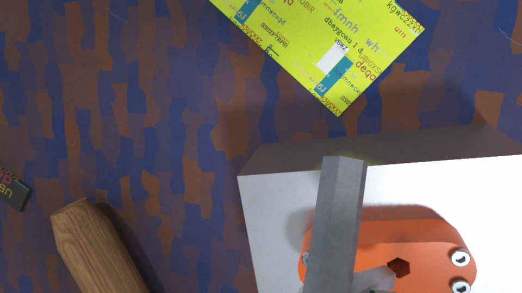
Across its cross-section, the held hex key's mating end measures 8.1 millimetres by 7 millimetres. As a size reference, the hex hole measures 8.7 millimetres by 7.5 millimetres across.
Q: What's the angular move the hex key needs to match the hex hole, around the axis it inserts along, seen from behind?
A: 9.8 degrees counterclockwise
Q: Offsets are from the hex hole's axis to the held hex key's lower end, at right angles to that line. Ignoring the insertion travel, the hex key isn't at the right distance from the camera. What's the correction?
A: Move it farther from the camera.
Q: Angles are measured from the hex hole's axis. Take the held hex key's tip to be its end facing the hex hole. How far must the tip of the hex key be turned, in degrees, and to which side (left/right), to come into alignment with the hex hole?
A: 7.2 degrees, left
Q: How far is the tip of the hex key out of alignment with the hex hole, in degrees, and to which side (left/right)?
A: 7.2 degrees, right
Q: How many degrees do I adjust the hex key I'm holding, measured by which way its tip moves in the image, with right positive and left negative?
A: -7.2°
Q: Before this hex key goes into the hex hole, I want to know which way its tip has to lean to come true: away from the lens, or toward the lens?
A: Toward the lens
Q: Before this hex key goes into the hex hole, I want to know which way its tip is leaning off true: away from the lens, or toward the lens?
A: Away from the lens
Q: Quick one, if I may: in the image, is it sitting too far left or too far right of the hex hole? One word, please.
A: left
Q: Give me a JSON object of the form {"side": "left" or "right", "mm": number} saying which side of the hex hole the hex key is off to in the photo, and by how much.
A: {"side": "left", "mm": 5.1}
